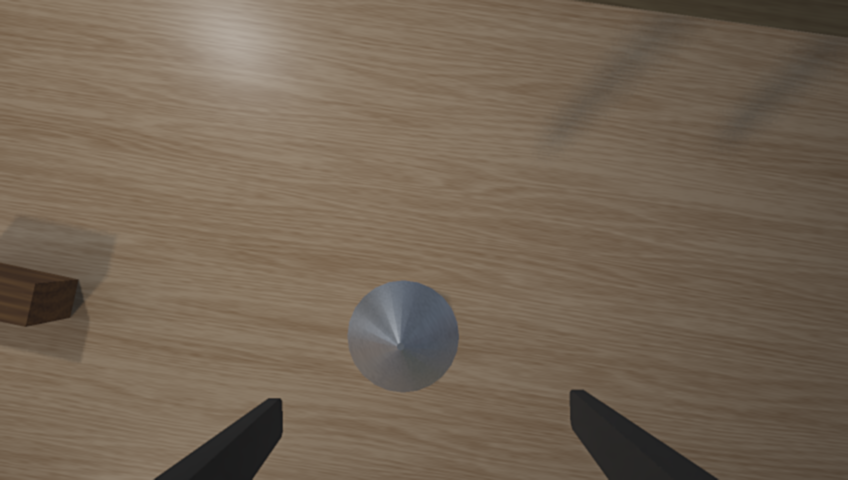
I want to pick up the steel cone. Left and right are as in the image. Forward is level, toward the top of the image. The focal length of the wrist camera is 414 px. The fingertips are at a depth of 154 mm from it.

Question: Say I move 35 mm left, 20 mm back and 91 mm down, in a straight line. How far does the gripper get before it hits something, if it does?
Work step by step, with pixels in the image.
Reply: Path of the gripper's tip: (425, 411) to (367, 383)
Height above the table: 137 mm to 46 mm
Nothing is in the way.
Answer: All the way

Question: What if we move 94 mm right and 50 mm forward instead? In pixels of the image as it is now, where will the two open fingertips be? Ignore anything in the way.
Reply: (534, 282) and (822, 273)

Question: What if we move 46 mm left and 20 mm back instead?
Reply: (159, 469) and (445, 461)

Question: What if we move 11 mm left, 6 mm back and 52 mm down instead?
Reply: (297, 385) and (511, 379)
